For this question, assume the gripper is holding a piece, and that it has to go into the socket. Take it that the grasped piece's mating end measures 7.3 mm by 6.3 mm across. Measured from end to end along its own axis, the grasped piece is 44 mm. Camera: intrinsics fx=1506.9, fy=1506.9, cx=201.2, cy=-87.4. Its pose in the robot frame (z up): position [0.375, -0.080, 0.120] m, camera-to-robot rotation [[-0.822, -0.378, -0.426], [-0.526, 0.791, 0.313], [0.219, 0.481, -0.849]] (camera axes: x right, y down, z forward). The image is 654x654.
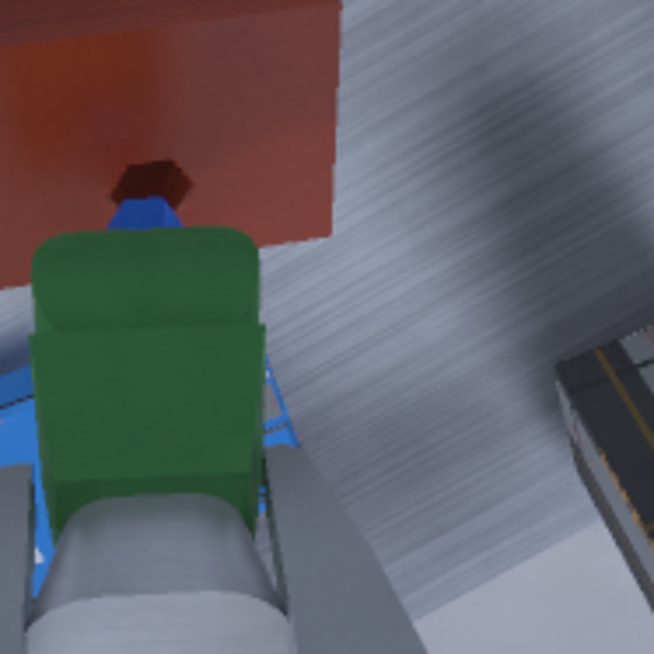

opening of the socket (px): (151, 193)
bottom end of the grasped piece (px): (144, 223)
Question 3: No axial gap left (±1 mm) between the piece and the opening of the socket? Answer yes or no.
no
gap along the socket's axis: 4.9 mm
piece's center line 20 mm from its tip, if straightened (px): (190, 382)
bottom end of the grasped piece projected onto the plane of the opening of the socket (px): (135, 190)
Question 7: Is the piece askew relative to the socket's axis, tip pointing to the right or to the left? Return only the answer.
right
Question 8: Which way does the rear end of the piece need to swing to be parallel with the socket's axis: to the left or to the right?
right
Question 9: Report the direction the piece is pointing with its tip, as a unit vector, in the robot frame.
[-0.15, -0.08, -0.99]
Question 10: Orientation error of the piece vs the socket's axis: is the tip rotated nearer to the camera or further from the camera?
further
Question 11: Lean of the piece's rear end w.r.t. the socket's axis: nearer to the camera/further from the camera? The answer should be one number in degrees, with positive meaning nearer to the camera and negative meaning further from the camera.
2
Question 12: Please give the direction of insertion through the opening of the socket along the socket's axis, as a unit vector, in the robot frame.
[0.00, 0.00, -1.00]
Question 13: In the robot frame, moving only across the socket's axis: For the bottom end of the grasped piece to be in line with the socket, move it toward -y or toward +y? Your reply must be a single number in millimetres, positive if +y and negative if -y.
-0.3
